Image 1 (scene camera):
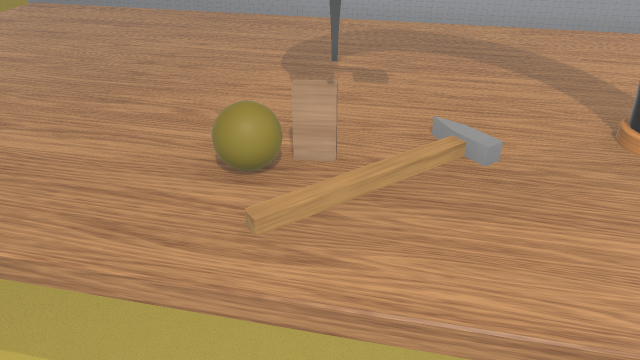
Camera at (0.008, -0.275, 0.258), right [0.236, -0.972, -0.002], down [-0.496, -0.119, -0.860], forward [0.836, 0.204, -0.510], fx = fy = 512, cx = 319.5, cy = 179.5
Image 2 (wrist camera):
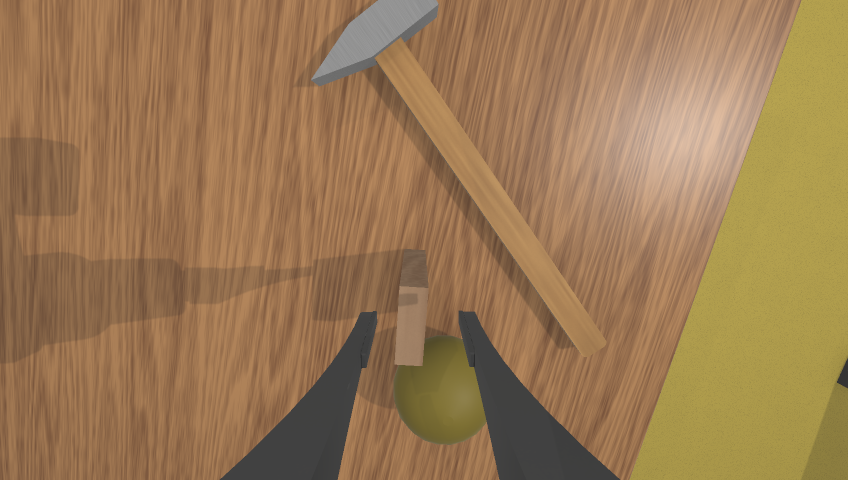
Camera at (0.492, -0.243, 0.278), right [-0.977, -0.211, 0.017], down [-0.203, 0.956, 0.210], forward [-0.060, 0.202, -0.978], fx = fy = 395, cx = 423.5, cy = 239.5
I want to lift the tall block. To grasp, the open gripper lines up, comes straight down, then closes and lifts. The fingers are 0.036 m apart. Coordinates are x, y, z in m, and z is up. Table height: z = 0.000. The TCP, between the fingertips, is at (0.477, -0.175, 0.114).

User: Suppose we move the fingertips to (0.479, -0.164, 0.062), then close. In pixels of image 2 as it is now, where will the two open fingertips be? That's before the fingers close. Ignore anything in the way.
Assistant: (379, 296) and (441, 296)

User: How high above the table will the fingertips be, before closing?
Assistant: 0.062 m

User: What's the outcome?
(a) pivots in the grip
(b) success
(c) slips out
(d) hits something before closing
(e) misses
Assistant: b
